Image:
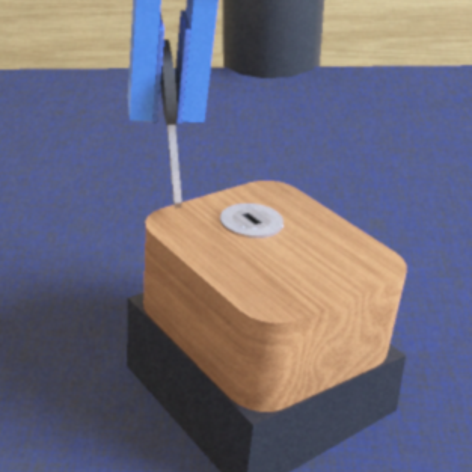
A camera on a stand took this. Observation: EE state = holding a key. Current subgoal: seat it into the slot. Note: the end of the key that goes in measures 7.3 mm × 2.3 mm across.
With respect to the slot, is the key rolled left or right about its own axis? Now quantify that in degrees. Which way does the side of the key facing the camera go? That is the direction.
Hard to tell from this view: probably between 38° left and 5° left. I'd look again from closer, or from another side.

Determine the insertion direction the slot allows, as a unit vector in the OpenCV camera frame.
[-0.02, 0.84, 0.55]

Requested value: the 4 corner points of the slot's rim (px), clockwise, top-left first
(241, 214), (248, 212), (262, 222), (255, 225)

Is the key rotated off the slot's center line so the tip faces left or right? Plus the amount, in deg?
8° right

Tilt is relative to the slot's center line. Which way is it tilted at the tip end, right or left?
right

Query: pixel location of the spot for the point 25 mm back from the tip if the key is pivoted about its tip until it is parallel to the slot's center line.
(181, 140)

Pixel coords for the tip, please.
(177, 207)

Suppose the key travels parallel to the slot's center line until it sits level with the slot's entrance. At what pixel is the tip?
(177, 215)

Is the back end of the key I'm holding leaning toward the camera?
No.

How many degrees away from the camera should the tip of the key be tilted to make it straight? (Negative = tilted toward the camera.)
8°

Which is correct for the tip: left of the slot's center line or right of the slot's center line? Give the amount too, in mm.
25.5 mm left

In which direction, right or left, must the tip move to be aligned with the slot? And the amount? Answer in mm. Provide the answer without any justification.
25.5 mm right

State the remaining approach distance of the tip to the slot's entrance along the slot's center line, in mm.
3.4 mm

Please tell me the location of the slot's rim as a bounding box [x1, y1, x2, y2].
[241, 212, 262, 225]

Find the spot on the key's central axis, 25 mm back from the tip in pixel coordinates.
(171, 136)

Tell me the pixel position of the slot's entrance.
(251, 218)
